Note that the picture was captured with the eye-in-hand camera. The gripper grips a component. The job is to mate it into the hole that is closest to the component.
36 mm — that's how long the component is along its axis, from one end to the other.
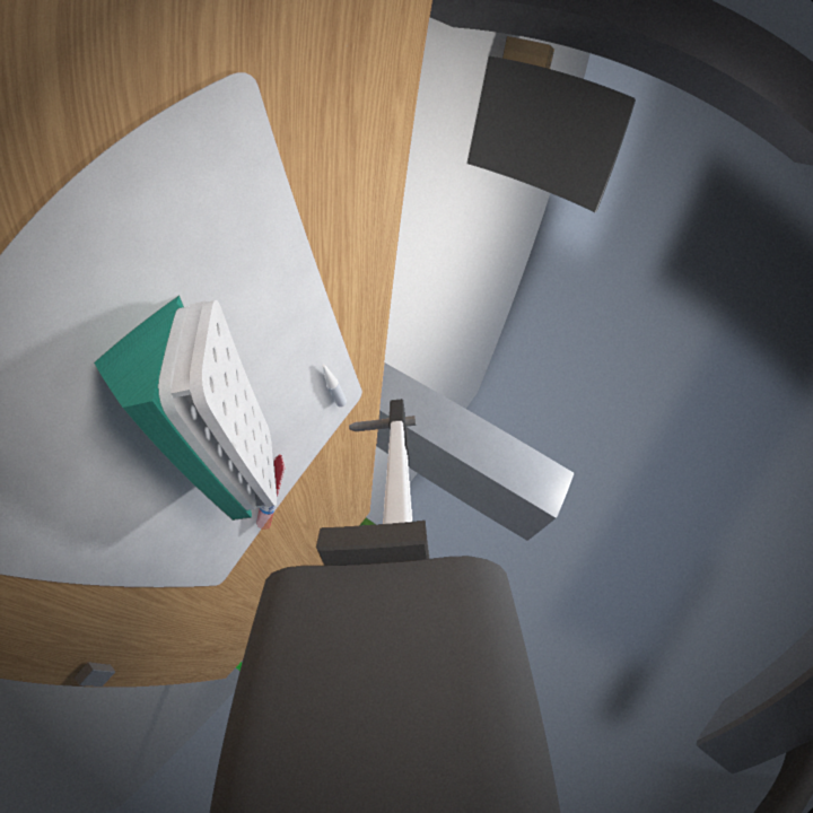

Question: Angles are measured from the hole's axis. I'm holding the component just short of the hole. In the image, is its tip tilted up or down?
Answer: Up

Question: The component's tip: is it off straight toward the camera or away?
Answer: Away, by 14°.

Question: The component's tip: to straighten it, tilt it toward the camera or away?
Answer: Toward, by 14°.

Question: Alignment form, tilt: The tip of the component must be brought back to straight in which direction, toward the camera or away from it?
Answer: The tip must be brought back 14° toward the camera.
